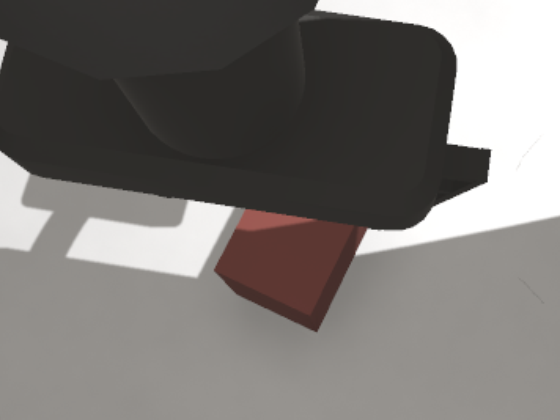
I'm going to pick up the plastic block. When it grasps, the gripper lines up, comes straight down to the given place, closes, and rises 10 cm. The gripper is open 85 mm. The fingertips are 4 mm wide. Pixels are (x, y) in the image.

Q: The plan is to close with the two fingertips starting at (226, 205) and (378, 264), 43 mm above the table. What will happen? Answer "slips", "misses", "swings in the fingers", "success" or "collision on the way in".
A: success
